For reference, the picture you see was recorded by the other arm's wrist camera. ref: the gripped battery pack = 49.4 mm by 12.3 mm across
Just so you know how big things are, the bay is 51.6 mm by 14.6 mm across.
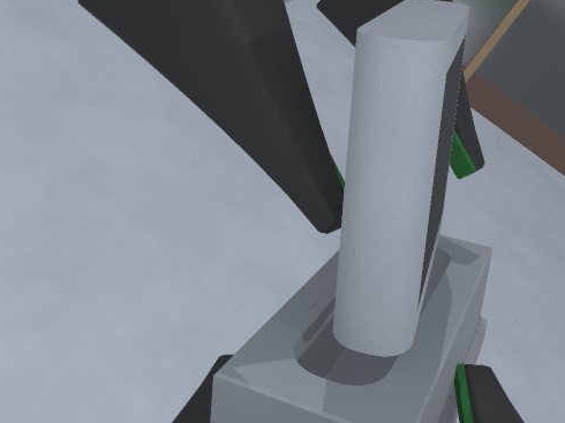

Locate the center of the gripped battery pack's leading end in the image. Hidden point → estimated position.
(395, 271)
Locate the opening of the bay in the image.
(384, 296)
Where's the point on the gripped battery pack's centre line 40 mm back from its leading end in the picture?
(418, 54)
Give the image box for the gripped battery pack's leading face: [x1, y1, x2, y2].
[334, 214, 439, 356]
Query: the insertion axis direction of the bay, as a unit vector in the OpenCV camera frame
[-0.11, 0.96, 0.25]
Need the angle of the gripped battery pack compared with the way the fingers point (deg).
43.2°
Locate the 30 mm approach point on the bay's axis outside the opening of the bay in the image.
(407, 130)
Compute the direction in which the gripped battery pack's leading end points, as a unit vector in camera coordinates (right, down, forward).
[-0.07, 0.95, 0.29]
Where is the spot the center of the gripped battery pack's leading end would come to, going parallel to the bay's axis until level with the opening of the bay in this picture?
(393, 282)
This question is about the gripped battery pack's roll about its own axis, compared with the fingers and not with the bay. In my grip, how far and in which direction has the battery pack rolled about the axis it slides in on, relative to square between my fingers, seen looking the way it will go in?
24.6° counterclockwise
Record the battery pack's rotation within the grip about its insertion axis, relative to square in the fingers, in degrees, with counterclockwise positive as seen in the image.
+24.6°
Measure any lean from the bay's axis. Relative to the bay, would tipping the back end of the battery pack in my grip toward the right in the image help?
Yes
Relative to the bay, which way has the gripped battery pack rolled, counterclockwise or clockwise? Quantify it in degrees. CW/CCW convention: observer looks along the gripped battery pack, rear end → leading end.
counterclockwise, 7.7°
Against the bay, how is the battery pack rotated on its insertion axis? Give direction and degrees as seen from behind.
Anticlockwise 7.7°
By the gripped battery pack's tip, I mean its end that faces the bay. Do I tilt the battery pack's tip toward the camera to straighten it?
Yes.
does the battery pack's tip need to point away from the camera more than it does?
no
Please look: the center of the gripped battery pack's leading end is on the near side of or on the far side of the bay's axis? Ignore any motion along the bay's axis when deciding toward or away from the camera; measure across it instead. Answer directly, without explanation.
far side
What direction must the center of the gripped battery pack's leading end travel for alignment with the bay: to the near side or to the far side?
near side
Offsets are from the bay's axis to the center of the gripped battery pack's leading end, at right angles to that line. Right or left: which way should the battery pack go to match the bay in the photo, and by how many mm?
Left, 1.3 mm
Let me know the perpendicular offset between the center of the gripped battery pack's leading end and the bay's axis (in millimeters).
5.5 mm
